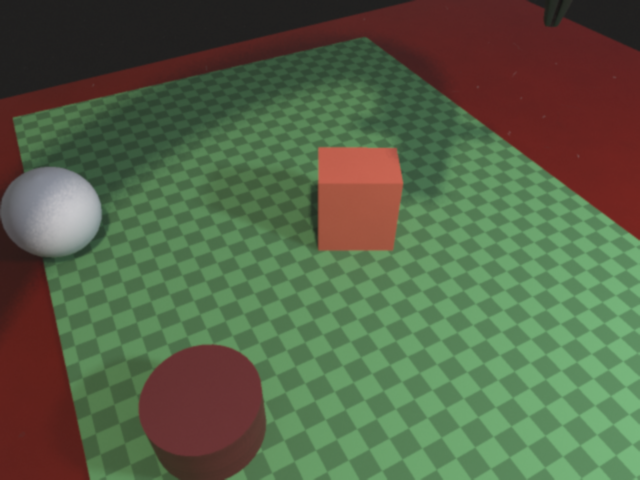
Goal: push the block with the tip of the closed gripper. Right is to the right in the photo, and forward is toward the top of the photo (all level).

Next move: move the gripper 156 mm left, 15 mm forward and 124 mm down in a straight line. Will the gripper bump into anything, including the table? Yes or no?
No
